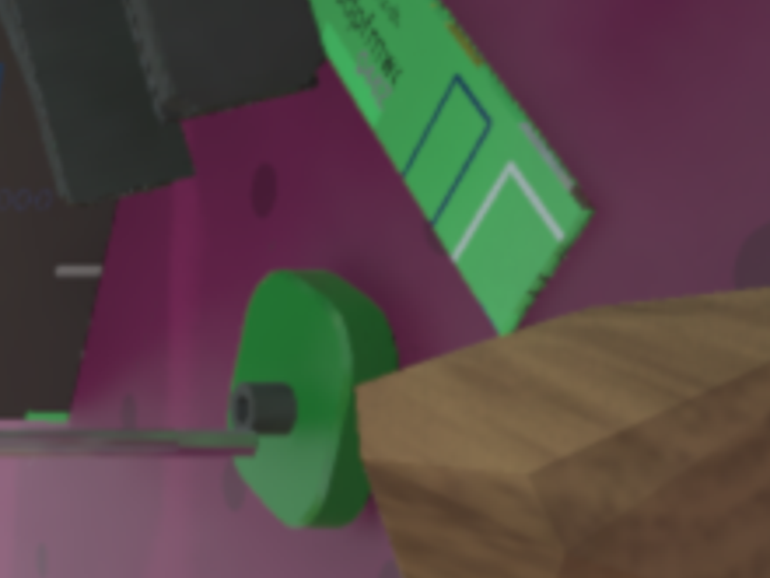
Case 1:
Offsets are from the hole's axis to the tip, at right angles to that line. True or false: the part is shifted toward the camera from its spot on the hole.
True
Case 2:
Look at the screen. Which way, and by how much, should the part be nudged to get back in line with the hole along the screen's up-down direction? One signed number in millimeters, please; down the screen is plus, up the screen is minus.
-4.3 mm
